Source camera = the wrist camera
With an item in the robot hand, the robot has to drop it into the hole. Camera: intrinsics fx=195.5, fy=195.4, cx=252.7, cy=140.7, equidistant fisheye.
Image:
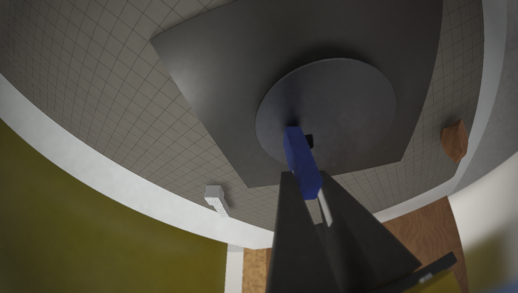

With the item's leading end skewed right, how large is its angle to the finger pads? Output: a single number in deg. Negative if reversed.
-1

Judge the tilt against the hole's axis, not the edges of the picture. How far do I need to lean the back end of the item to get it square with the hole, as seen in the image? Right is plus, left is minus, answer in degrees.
-7°

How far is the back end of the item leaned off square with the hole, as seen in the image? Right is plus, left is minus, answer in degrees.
7°

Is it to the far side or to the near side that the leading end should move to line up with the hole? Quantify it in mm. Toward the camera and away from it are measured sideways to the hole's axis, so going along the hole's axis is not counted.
far side, 12.7 mm

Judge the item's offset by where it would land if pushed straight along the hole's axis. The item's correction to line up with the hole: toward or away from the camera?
Away

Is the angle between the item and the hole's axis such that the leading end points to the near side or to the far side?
far side

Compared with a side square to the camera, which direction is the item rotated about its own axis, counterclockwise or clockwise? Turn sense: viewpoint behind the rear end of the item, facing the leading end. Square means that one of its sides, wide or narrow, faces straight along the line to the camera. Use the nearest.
clockwise

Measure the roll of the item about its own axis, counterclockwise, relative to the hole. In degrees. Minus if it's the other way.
-19

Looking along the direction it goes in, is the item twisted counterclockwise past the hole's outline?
No.

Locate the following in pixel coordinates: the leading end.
[291, 136]

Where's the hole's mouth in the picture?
[304, 142]

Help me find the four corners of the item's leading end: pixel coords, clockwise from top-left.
[284, 126], [301, 126], [298, 145], [282, 145]

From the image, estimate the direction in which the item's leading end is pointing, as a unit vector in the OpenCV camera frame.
[-0.04, -0.60, 0.80]

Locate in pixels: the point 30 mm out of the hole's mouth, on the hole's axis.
[310, 180]

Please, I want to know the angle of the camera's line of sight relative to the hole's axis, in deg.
51°

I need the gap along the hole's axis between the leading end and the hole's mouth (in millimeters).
3.1 mm

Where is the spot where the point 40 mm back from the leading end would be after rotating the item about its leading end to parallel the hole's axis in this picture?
[298, 193]

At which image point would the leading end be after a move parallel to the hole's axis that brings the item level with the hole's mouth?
[291, 132]
